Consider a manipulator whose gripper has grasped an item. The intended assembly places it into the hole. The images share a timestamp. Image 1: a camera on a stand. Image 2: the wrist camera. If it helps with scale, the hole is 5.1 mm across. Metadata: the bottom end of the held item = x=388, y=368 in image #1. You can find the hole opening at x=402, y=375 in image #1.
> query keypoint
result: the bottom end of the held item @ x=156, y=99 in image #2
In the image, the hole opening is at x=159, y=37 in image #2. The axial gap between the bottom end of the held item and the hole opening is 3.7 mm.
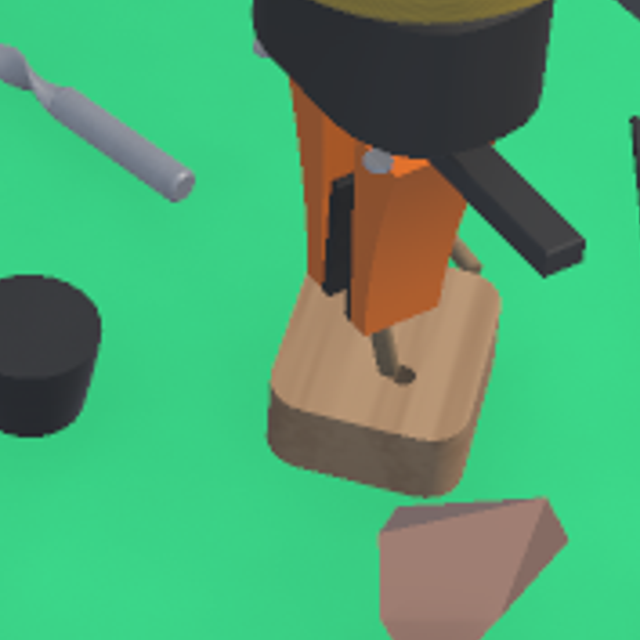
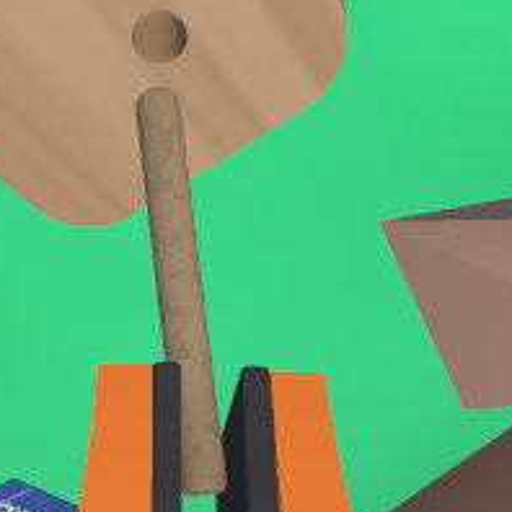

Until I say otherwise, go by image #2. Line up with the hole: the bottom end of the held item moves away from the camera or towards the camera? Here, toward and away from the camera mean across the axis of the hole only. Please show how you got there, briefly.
Image #2: tip at x=156, y=99, hole at x=159, y=37
Image #1: tip at x=388, y=368, hole at x=402, y=375
Let g be the gap along the axis, d the offset away from image #2's camera, and s the offset to the right in image #2
s ≈ -0.2 mm
In image #2 it looks 5.0 mm out along the axis: 0.57 g + 0.82 d = 5.0
In image #1 it looks 1.0 mm out along the axis: 0.7 g - 0.49 d - 0.52 s = 1.0
Solving: g = 3.7 mm, d = 3.5 mm
So: Towards

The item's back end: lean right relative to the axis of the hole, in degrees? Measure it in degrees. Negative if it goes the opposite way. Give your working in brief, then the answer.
Tip at x=156, y=99
30 mm back along its center line: x=194, y=409
If it were straight, that would be at x=152, y=364
The difference has a component of 44.6 px right
At about 11.91 px/mm, that's 44.6 / 11.91 = 3.7 mm
Its back end leans asin(3.7 / 30) = 7° that way, so its tip points left
So: 7

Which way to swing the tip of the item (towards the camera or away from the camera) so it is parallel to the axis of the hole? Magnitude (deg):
18° away
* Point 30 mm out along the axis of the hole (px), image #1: x=414, y=261
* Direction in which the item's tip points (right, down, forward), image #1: [0.22, 0.63, 0.75]
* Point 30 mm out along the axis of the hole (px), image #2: x=156, y=296
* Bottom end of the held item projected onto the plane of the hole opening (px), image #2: x=157, y=72
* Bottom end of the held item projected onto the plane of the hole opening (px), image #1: x=387, y=381

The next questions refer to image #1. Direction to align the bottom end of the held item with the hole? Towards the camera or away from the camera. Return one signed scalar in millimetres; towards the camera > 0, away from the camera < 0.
-2.3

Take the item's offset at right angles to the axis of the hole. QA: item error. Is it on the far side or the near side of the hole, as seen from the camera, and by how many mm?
Near side, 2.3 mm
